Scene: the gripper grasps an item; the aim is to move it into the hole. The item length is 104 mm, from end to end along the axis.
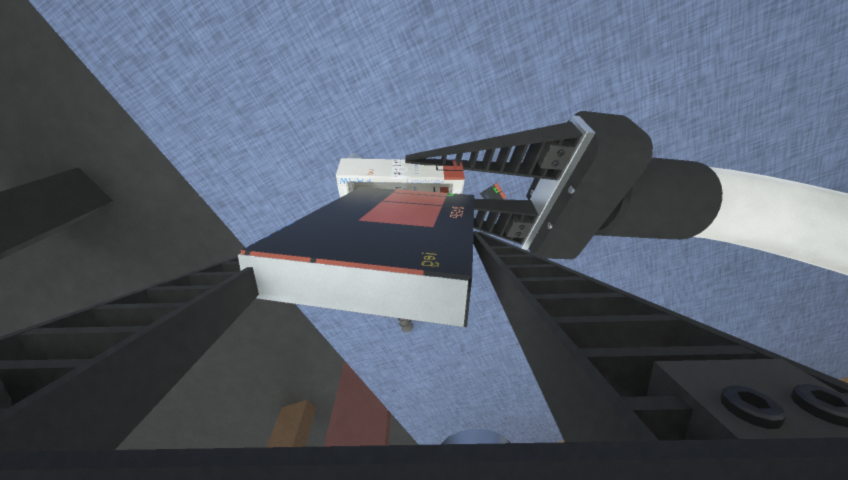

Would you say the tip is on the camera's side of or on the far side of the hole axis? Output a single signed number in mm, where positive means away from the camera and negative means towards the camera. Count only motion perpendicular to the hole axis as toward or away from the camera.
-9.4

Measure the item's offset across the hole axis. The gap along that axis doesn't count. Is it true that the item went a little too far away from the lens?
No

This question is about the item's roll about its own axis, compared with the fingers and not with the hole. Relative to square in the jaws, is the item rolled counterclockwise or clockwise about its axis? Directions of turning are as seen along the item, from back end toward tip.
clockwise

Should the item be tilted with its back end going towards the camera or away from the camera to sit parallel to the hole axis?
away

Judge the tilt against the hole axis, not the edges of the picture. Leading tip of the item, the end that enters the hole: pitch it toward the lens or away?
Toward the lens

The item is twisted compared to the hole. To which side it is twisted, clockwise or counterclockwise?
Counterclockwise

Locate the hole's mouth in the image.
x=400, y=193

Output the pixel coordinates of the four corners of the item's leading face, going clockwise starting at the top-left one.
x=361, y=188, x=473, y=196, x=471, y=219, x=362, y=210

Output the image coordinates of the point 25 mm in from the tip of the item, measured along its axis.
x=406, y=214

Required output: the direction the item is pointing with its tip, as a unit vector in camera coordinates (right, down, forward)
[0.18, -0.33, 0.93]

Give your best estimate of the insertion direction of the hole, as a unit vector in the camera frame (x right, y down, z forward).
[-0.01, -0.72, 0.70]

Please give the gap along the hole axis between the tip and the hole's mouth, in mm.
21.2

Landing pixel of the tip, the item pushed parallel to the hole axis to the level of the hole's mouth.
x=415, y=182

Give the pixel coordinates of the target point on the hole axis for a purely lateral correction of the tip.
x=399, y=214
